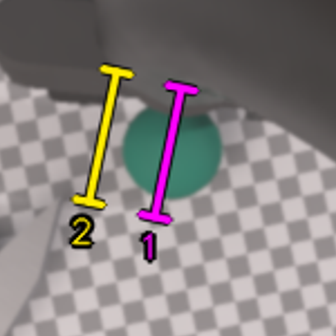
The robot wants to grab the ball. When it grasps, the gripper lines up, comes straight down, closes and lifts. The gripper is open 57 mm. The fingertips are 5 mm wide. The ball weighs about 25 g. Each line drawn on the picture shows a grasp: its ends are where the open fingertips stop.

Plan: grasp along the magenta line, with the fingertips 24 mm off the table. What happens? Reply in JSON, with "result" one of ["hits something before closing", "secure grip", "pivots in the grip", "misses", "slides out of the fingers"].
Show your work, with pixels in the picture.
Open fingertips: [154, 217] and [181, 88]
Way in: clear.
The fingers overlap it by 19 mm from their tips.
Width at the pads: 42 mm
Once gripped, the pads press on it about 10° from head-on.
Weight: about 25 g
Center of mass: [172, 149], 1 mm horizontally from the middle of where it's gripped
The pads can hold that.
Answer: {"result": "secure grip"}
